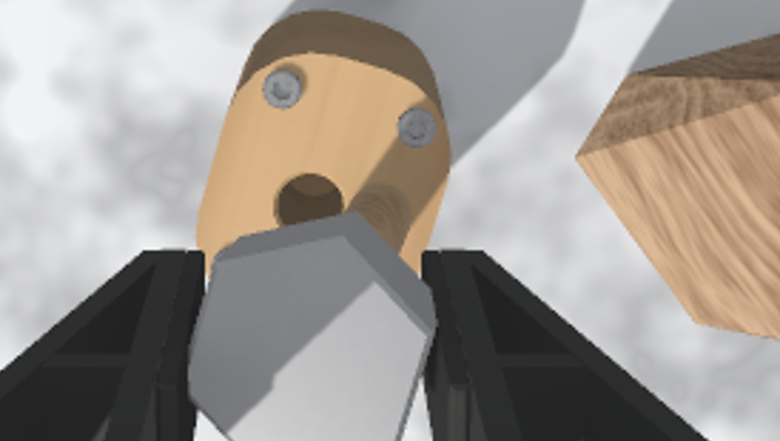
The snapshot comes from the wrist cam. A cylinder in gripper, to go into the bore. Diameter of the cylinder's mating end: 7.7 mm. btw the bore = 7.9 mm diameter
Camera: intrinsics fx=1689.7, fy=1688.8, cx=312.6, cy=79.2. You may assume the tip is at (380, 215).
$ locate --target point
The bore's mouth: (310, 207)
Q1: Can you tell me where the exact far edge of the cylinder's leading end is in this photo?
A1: (379, 247)

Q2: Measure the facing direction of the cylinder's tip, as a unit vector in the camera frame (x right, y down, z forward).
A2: [0.13, -0.09, 0.99]

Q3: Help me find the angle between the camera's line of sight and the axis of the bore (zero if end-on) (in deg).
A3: 15°

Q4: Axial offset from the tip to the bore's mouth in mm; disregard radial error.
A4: 0.7 mm

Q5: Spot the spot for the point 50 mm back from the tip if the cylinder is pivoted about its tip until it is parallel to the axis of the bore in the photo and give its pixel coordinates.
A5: (387, 364)

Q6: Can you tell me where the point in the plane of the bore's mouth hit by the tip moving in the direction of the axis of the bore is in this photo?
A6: (380, 213)

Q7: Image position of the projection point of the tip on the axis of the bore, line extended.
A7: (310, 208)

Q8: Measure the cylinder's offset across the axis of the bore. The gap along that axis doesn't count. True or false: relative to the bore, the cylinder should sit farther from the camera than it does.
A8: False

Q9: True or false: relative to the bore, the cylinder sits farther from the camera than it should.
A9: True

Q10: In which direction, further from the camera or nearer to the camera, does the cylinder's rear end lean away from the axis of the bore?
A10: nearer

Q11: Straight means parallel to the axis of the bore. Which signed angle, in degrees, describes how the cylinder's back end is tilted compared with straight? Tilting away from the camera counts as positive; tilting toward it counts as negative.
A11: -6°

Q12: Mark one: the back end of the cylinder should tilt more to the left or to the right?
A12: right

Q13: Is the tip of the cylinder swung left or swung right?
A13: It's swung right.

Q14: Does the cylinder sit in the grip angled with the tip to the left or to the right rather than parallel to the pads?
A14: right

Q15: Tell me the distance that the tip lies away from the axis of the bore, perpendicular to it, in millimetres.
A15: 8.3 mm
